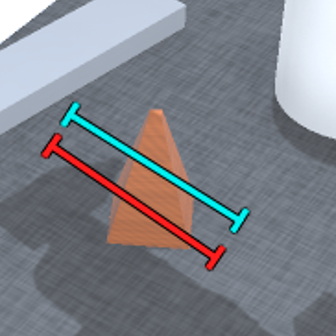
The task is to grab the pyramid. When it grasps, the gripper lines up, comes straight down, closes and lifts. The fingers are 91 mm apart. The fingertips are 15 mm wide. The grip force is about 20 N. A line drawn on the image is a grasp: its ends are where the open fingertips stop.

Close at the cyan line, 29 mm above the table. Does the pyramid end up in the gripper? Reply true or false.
true
